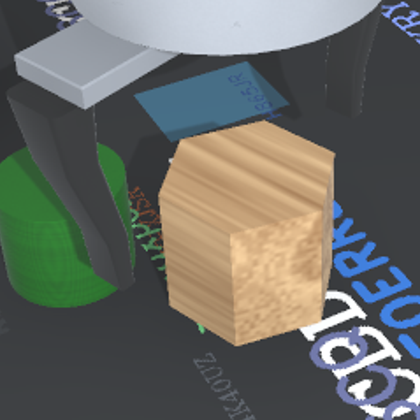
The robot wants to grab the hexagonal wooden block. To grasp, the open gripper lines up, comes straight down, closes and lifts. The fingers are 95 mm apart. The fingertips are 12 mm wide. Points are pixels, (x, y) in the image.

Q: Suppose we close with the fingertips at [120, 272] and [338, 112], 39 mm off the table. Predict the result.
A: It's held firmly, and lifts cleanly.
